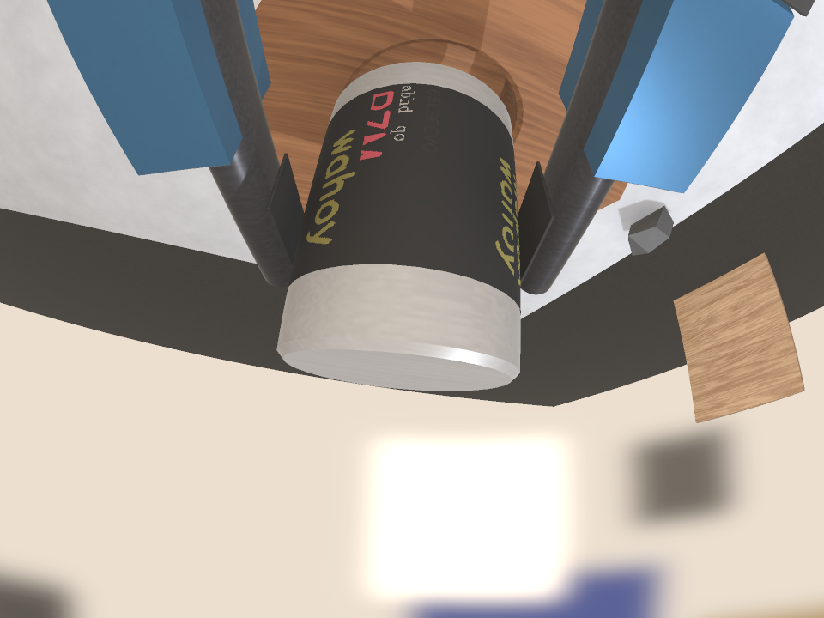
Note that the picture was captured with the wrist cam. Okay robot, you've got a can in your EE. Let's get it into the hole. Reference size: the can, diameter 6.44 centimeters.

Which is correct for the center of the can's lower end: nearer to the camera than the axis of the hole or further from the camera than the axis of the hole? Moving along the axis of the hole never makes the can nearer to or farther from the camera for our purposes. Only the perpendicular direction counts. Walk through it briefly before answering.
Leading end at (421, 129), hole at (431, 119)
Gap along the axis ≈ 8.5 mm
Pushed straight in, it lands at (421, 116)
Its miss has a component of 3.6 px nearer to the camera
Scale that way ≈ 2.05 px/mm
Offset = 3.6 / 2.05 = 1.8 mm
Answer: Nearer
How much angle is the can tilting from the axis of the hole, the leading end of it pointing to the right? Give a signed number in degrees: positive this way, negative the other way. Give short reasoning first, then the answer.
Leading end at (421, 129)
50 mm back along its center line: (408, 251)
If it were straight, that would be at (417, 241)
The difference has a component of 8.9 px to the left
At about 3.46 px/mm, that's 8.9 / 3.46 = 2.6 mm
Its tail end leans asin(2.6 / 50) = 3° that way, so its leading end points to the right
Answer: +3
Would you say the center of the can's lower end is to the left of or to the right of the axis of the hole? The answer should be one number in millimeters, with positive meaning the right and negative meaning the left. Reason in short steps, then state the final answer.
Leading end at (421, 129), hole at (431, 119)
Gap along the axis ≈ 8.5 mm
Pushed straight in, it lands at (421, 116)
Its miss has a component of 9.6 px to the left
Scale that way ≈ 2.66 px/mm
Offset = 9.6 / 2.66 = 3.6 mm
Answer: -3.6
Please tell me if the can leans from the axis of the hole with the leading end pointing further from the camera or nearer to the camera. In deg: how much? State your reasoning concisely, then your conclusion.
Leading end at (421, 129)
50 mm back along its center line: (408, 251)
If it were straight, that would be at (417, 241)
The difference has a component of 11.1 px further from the camera
At about 1.94 px/mm, that's 11.1 / 1.94 = 5.7 mm
Its tail end leans asin(5.7 / 50) = 7° that way, so its leading end points nearer to the camera
Answer: Nearer, 7°
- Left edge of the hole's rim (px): (345, 120)
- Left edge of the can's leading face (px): (339, 127)
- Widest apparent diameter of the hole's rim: 173 px
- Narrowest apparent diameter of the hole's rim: 133 px
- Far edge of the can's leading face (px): (421, 179)
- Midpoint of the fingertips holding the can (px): (408, 264)
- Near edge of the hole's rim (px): (433, 44)
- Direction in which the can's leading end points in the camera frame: [0.08, -0.95, 0.31]
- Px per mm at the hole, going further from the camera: 2.0
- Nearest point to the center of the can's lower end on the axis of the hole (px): (431, 133)
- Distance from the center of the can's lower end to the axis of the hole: 4.0 mm
